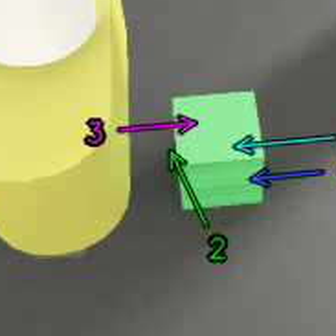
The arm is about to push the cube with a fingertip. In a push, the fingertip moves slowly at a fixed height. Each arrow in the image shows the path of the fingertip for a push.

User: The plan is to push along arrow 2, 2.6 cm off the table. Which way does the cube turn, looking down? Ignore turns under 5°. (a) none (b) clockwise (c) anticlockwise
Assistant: b
